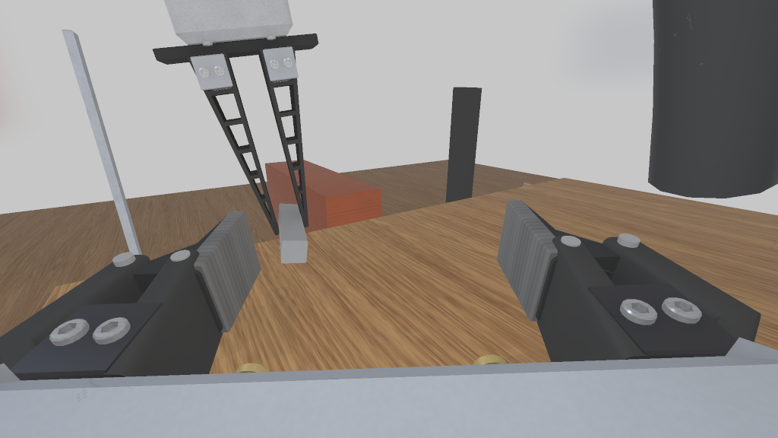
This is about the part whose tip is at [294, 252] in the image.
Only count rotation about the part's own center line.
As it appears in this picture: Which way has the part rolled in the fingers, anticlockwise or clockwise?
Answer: clockwise

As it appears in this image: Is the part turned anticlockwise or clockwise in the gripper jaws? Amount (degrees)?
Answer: clockwise, 17°

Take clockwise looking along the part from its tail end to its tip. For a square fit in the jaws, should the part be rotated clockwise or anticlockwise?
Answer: clockwise

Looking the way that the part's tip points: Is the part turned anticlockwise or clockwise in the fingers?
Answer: anticlockwise
